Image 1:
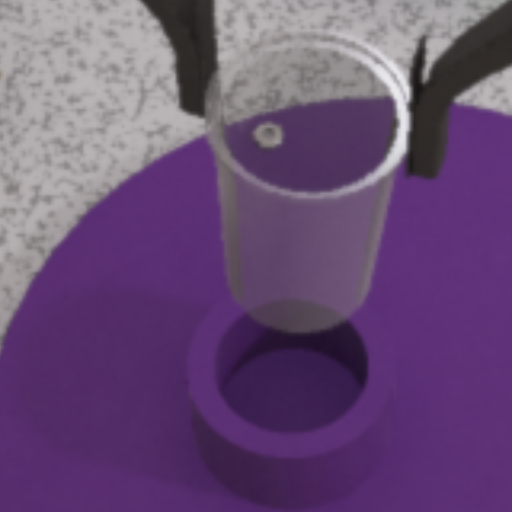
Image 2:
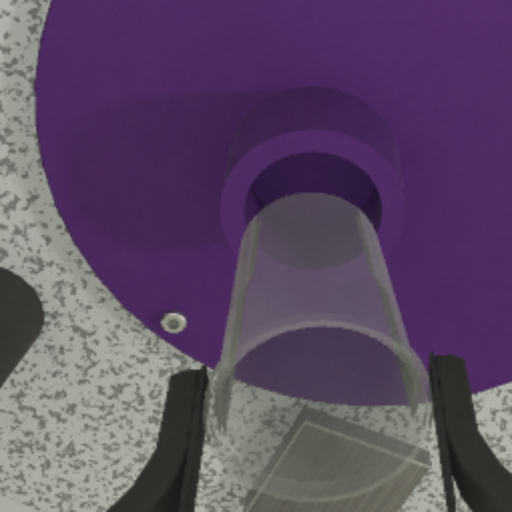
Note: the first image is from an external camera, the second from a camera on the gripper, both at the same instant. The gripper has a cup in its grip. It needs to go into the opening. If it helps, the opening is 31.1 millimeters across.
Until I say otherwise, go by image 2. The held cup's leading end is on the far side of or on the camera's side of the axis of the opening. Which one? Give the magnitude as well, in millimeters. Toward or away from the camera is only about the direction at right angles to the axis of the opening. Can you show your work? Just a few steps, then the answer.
Image 2: leading end at (310,253), opening at (313,212)
Image 1: leading end at (298,271), opening at (291,365)
Let g be the gap along the axis, d the offset away from image 2's camera, and s the offset to the right in image 2
s ≈ -0.6 mm
In image 2 it looks 8.1 mm out along the axis: 0.52 g + 0.86 d = 8.1
In image 1 it looks 17.9 mm out along the axis: 0.51 g - 0.78 d - 0.36 s = 17.9
Solving: g = 25.5 mm, d = -6.0 mm
Final answer: 6.0 mm to the camera's side
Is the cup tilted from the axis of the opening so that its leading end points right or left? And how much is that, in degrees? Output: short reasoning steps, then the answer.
Leading end at (310,253)
30 mm back along its center line: (315,343)
If it were straight, that would be at (308,349)
The difference has a component of 6.7 px right
At about 5.77 px/mm, that's 6.7 / 5.77 = 1.2 mm
Its back end leans asin(1.2 / 30) = 2° that way, so its leading end points left
Final answer: 2° left
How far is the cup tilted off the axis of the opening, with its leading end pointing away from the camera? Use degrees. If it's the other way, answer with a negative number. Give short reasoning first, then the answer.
If it were straight, the cup would be seen about 33° from end-on
It's seen about 31° from end-on
Its back end leans 33 - 31 = 2° towards the camera, so its leading end points away from the camera
Final answer: +2
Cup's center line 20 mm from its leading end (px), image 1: (302,209)
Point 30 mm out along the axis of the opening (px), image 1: (288,284)
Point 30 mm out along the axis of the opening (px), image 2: (312,291)
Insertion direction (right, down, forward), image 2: [-0.04, -0.48, 0.88]
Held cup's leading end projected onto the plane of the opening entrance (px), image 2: (311,189)
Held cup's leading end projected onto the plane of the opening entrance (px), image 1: (300,340)
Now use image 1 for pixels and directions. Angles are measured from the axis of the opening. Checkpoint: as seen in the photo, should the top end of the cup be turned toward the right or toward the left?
left
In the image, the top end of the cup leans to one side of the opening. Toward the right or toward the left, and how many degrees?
Toward the right, 3°
